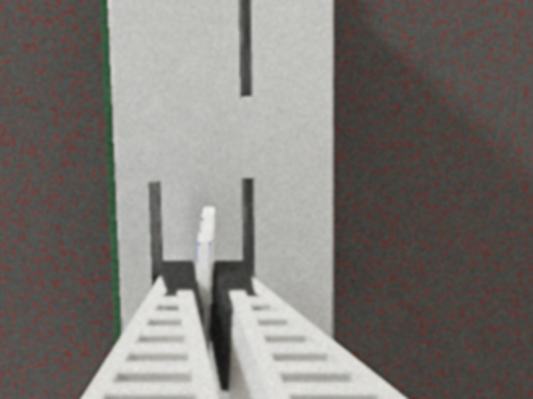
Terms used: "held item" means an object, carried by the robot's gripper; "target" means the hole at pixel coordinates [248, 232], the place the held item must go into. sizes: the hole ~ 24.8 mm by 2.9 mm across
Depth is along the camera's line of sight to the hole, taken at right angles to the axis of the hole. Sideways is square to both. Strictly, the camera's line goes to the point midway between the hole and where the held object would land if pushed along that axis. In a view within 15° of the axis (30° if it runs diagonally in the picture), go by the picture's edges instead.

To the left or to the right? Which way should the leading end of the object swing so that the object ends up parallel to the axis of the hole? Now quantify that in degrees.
Left, 6 degrees
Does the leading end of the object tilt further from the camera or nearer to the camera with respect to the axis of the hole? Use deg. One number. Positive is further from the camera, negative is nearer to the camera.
4
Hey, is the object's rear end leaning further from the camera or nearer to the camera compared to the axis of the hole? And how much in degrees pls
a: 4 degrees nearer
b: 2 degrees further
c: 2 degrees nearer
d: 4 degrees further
a
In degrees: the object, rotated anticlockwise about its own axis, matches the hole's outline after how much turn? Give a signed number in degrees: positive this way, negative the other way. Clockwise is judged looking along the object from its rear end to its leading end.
2
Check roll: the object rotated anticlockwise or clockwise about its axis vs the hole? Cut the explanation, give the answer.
Clockwise
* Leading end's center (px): (208, 262)
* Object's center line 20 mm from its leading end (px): (205, 288)
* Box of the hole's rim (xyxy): [241, 177, 255, 286]
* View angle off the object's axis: 14 degrees
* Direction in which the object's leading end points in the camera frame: [0.14, -0.13, 0.98]
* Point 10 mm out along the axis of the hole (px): (256, 242)
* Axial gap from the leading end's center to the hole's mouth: 9 mm
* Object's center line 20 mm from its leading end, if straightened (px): (219, 290)
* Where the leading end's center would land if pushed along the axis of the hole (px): (204, 253)
